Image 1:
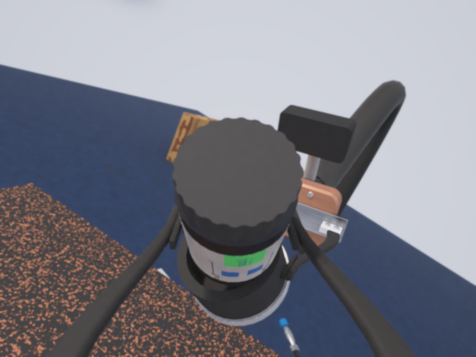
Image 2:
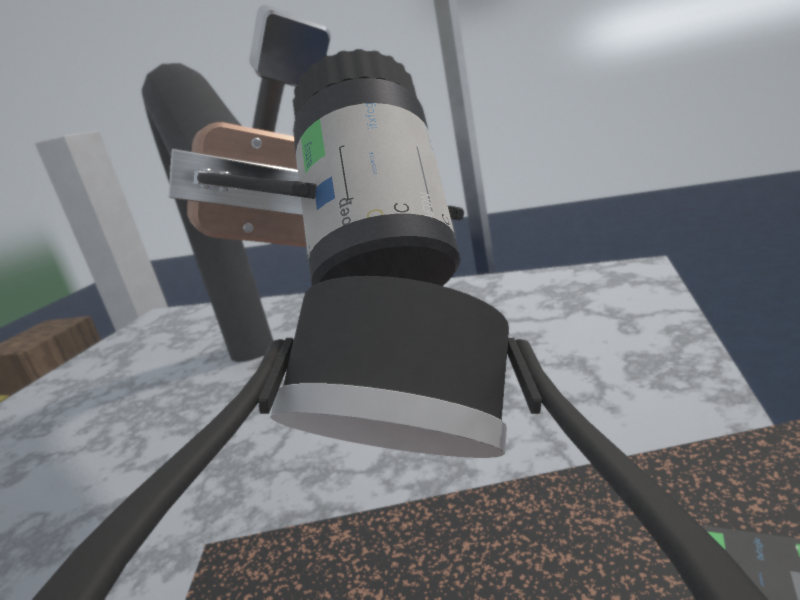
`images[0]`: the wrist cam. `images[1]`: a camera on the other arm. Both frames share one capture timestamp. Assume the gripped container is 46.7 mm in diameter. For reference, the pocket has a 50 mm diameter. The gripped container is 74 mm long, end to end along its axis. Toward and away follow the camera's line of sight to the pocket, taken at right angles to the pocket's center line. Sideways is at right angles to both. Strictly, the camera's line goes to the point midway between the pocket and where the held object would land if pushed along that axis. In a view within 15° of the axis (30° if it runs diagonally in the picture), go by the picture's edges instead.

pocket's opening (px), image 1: (227, 248)
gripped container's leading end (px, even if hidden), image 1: (232, 241)
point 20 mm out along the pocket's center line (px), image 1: (217, 229)
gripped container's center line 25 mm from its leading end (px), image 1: (234, 223)
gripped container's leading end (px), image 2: (387, 280)
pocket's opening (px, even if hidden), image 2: (405, 318)
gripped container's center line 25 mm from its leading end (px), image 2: (375, 212)
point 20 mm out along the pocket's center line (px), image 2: (414, 259)
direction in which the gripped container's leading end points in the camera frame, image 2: [0.17, 0.91, -0.38]
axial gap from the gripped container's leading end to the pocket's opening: 11.5 mm
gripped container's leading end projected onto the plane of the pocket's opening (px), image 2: (381, 315)
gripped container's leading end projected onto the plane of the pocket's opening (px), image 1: (237, 252)
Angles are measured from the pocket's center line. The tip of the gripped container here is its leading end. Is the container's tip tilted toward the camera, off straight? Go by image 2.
Yes.
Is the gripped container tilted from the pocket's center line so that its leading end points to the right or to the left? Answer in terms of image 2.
right
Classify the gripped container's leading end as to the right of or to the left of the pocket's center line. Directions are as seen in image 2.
left
